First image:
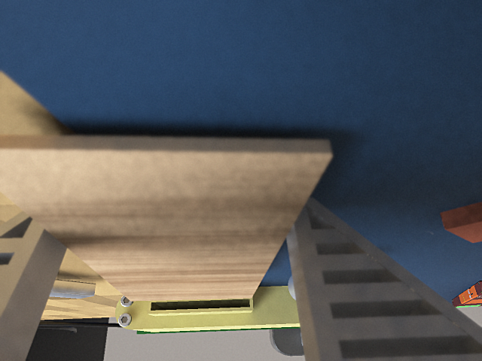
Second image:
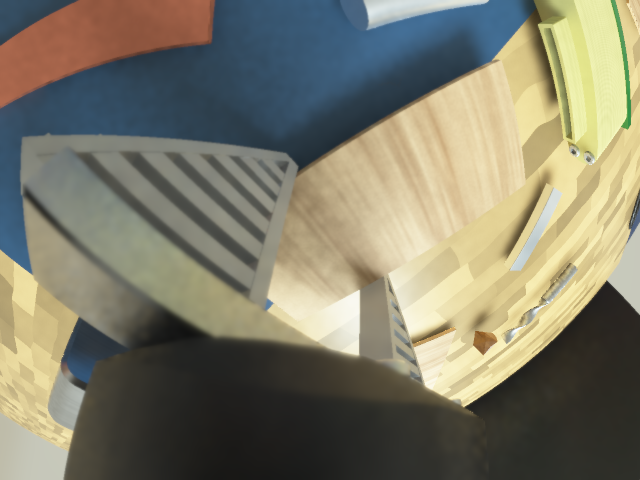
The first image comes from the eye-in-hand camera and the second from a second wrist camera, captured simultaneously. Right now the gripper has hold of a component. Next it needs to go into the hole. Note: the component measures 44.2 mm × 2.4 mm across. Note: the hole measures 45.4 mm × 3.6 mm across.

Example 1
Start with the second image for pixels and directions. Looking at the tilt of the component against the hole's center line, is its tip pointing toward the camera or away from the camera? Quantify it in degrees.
0 deg
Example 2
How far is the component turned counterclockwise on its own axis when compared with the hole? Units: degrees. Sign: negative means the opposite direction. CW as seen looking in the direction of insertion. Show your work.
Across its tip, its midline runs from (498, 59) to (523, 182)
Matched to the hole, that would run from (498, 59) to (523, 182)
So it's rolled about 0°
Answer: 0
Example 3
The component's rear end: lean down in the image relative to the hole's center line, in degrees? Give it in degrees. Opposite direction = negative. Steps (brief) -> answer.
Tip at (516, 127)
50 mm back along its center line: (386, 208)
If it were straight, that would be at (396, 222)
The difference has a component of 16.7 px up in the image
At about 3.65 px/mm, that's 16.7 / 3.65 = 4.6 mm
Its rear end leans asin(4.6 / 50) = 5° that way, so its tip points down in the image
Answer: -5
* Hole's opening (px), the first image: (200, 304)
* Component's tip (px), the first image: (192, 296)
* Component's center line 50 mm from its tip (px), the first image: (181, 256)
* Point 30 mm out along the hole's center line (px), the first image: (192, 296)
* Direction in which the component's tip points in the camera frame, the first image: [-0.08, 0.49, 0.87]
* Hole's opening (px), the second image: (562, 87)
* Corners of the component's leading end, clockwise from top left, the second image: (495, 59), (501, 59), (526, 183), (521, 180)
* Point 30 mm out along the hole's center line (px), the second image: (520, 123)
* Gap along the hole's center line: 32.8 mm
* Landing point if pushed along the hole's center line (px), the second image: (562, 87)
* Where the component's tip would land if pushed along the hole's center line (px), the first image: (200, 305)
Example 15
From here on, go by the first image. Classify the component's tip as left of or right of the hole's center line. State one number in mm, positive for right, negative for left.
0.1
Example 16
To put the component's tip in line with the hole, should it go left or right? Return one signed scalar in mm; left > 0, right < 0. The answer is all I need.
0.1
